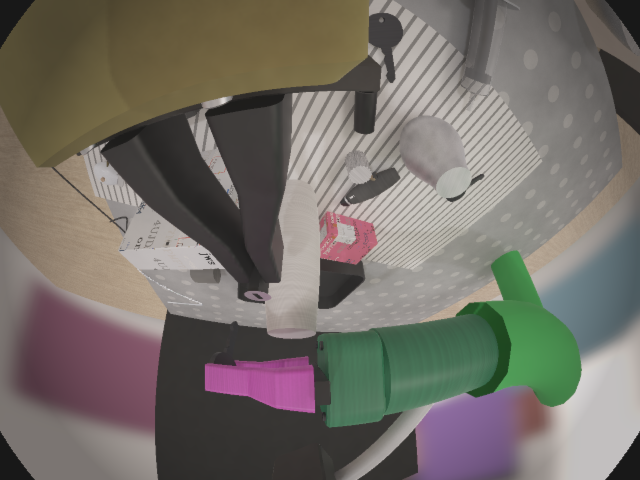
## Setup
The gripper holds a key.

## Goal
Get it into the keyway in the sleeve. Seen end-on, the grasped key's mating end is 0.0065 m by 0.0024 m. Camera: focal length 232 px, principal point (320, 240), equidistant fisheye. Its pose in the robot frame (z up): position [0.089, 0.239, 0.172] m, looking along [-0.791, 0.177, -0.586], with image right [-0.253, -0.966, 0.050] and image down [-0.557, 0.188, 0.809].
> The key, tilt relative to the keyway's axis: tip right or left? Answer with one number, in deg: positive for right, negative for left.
4.7
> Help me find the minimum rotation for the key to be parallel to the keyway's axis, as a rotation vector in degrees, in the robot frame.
[-8, -20, 1]
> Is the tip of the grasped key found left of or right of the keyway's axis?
left
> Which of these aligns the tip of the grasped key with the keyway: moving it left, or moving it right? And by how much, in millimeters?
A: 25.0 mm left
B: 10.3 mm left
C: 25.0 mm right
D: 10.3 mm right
D
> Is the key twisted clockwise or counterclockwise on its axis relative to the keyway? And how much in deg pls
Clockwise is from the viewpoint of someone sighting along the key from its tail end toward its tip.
Hard to tell from this view: probably between 8.0 degrees clockwise and 40.0 degrees counterclockwise. A closer look or another angle would help.
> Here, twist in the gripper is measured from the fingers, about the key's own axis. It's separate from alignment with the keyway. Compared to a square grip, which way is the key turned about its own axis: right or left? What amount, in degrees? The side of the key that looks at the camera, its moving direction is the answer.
Can't tell exactly from this view: probably between 47.0 degrees left and 1.0 degrees right. I'd look again from closer, or from another side.
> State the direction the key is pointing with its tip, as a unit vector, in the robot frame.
[-0.34, 0.08, -0.94]
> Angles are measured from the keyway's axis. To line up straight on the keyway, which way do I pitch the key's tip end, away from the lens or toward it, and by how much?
Toward the lens, 20.7°
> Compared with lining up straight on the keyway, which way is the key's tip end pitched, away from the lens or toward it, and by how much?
Away from the lens, 20.7°
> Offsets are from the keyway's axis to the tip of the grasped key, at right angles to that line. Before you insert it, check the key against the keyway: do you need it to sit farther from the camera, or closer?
Closer
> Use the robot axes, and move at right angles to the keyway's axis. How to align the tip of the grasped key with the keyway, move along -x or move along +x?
+x
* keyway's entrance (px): (257, 296)
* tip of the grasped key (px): (235, 322)
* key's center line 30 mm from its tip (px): (226, 361)
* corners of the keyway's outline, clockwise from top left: (251, 293), (256, 293), (263, 298), (258, 298)
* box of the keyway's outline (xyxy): [251, 293, 263, 298]
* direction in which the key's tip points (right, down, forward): [-0.04, -0.55, 0.83]
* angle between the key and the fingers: 91.8 degrees
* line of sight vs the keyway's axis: 69.7 degrees
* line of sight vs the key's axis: 56.4 degrees
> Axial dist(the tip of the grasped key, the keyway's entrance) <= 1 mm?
yes
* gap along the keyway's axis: 0.6 mm
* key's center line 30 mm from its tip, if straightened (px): (230, 366)
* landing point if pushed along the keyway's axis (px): (235, 321)
